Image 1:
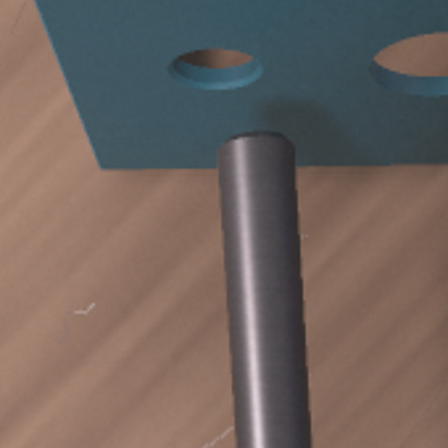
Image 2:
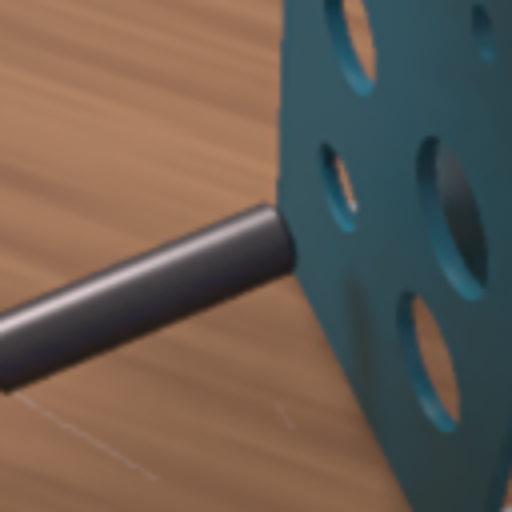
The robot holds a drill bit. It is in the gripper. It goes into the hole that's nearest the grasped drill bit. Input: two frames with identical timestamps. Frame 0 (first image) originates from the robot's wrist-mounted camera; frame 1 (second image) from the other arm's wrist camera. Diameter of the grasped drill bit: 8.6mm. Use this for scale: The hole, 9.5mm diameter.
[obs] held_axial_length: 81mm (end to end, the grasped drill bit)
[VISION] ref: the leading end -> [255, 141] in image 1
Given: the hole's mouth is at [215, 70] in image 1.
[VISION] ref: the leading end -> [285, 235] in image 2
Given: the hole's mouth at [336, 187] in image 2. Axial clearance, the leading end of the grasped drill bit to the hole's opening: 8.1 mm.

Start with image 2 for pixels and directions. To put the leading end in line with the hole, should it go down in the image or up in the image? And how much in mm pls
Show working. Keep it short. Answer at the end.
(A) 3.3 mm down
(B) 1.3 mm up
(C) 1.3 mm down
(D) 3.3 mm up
Leading end at [285, 235], hole at [336, 187]
Gap along the axis ≈ 8.1 mm
Pushed straight in, it lands at [352, 213]
Its miss has a component of 30.0 px down in the image
Scale that way ≈ 9.08 px/mm
Offset = 30.0 / 9.08 = 3.3 mm
Answer: D
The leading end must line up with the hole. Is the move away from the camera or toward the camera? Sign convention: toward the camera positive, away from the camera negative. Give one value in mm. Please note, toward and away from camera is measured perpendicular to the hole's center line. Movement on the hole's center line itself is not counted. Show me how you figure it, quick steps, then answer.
Image 2: leading end at [285, 235], hole at [336, 187]
Image 1: leading end at [255, 141], hole at [215, 70]
Let g be the gap along the axis, d the offset away from image 2's camera, and s the offset downward in image 2
s ≈ 3.3 mm
In image 2 it looks 7.0 mm out along the axis: 0.96 g + 0.28 d = 7.0
In image 1 it looks 4.4 mm across the axis (right is positive): -0.52 d + 0.85 s = 4.4
Solving: g = 8.2 mm, d = -3.1 mm
Answer: -3.1
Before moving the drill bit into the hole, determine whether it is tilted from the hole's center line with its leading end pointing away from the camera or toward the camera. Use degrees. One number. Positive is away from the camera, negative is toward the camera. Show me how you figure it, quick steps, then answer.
If it were straight, the drill bit would be seen about 76° from end-on
It's seen about 77° from end-on
Its tail end leans 77 - 76 = 1° away from the camera, so its leading end points toward the camera
Answer: -1
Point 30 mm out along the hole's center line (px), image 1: [215, 342]
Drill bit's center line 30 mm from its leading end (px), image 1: [272, 415]
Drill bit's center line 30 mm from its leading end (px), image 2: [37, 339]
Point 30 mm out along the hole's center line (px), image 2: [86, 267]
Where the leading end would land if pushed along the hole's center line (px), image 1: [255, 66]
